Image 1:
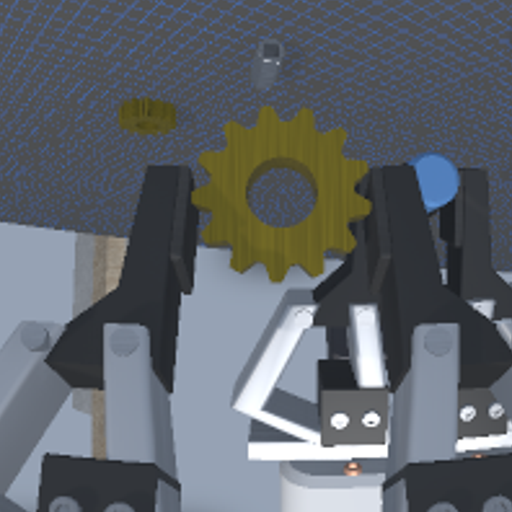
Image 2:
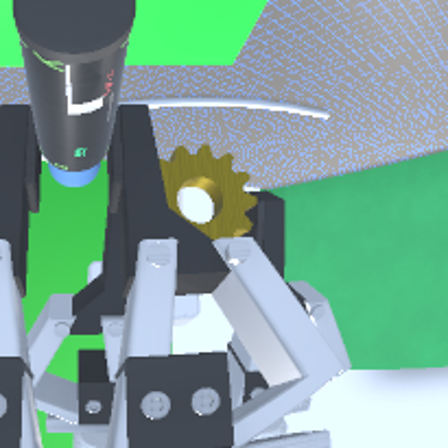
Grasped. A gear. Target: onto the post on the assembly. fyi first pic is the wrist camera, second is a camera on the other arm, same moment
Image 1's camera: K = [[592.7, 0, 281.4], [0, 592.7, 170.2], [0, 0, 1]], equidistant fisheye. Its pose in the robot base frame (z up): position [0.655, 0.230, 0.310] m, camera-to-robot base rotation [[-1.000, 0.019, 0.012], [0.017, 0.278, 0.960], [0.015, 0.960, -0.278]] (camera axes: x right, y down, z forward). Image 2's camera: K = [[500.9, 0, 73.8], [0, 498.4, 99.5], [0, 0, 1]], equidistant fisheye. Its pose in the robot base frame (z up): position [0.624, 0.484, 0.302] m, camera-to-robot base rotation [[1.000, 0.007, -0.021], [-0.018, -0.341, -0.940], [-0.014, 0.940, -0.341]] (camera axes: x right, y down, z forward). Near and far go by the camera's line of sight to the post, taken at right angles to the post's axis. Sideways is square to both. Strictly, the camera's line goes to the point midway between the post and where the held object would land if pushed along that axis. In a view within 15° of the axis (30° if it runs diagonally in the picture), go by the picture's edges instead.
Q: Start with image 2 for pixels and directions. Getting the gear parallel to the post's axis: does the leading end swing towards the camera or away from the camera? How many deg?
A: 0.2° away
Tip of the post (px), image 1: (433, 178)
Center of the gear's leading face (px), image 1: (281, 200)
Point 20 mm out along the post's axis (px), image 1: (458, 160)
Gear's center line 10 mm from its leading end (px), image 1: (281, 192)
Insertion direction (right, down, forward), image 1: [0.00, 0.19, 0.98]
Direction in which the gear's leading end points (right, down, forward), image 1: [0.00, 0.19, 0.98]
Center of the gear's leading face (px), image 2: (200, 199)
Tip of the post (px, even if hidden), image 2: (74, 163)
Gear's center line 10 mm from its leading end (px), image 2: (192, 207)
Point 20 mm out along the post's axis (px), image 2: (74, 184)
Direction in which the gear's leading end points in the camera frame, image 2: [0.00, -0.42, -0.91]
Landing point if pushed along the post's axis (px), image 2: (212, 187)
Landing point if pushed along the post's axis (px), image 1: (281, 208)
